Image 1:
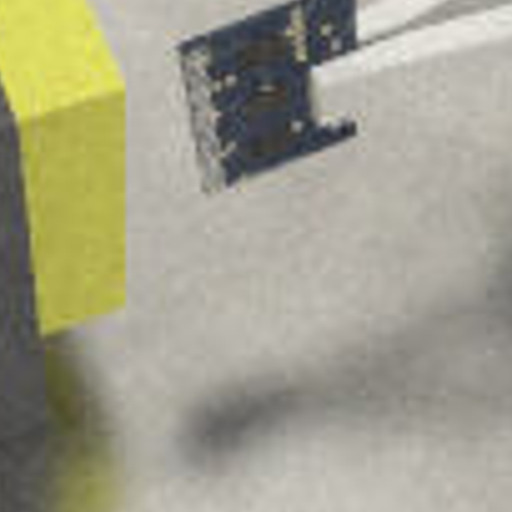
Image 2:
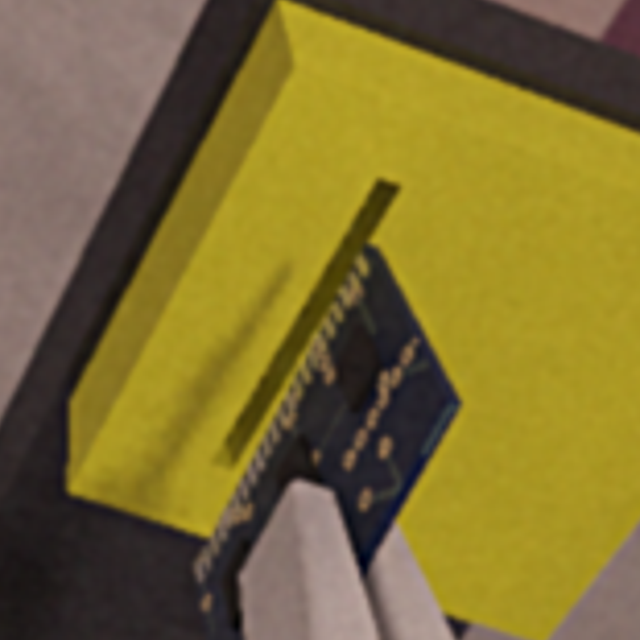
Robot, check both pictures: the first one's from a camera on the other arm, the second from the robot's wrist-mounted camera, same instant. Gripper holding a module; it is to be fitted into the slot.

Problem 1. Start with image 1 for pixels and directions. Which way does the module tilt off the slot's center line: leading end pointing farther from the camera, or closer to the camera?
farther
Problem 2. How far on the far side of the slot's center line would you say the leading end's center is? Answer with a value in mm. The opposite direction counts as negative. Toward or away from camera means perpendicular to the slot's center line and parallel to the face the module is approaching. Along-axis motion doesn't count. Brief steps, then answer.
Image 1: leading end at (192, 126), slot at (94, 132)
Image 2: leading end at (282, 412), slot at (301, 332)
Let g be the gap along the axis, d the offset away from image 1's camera, and s the offset downward in image 1
s ≈ 3.8 mm
In image 1 it looks 17.2 mm out along the axis: 0.98 g - 0.18 d = 17.2
In image 2 it looks 8.4 mm out along the axis: 0.61 g + 0.79 d - 0.01 s = 8.4
Solving: g = 17.1 mm, d = -2.5 mm
Answer: -2.5
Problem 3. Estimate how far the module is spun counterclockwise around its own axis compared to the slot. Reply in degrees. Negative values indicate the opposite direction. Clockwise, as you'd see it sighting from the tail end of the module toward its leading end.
-1
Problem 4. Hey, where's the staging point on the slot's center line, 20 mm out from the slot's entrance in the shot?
(198, 101)
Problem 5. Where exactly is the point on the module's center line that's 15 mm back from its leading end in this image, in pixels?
(270, 95)
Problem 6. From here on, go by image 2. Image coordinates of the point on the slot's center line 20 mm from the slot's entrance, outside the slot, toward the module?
(323, 443)
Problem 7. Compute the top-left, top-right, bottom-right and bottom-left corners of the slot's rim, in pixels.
(377, 176), (402, 185), (233, 470), (210, 463)
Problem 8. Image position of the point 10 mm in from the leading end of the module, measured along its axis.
(299, 464)
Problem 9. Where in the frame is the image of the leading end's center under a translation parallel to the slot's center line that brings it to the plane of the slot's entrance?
(267, 320)
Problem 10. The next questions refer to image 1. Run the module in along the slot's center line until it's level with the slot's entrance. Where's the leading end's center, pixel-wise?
(102, 152)
